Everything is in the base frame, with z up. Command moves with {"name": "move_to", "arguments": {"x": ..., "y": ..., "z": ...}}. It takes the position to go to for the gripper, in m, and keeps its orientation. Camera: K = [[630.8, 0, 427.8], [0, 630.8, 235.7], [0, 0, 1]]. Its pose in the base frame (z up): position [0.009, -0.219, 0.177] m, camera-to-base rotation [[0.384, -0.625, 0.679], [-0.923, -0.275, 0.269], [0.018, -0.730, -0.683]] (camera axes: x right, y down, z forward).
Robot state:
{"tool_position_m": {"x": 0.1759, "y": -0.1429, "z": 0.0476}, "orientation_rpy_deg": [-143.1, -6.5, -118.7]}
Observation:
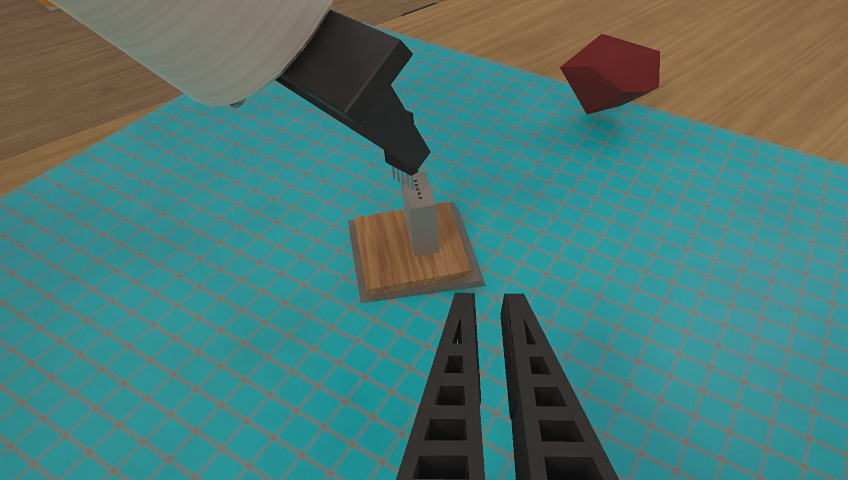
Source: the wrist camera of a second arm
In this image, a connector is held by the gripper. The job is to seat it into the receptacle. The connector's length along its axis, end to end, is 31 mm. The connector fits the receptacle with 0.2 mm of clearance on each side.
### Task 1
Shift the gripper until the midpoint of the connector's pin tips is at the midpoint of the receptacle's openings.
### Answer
{"name": "move_to", "arguments": {"x": 0.1793, "y": -0.1471, "z": 0.0442}}
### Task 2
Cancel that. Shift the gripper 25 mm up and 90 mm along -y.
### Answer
{"name": "move_to", "arguments": {"x": 0.1759, "y": -0.2329, "z": 0.0726}}
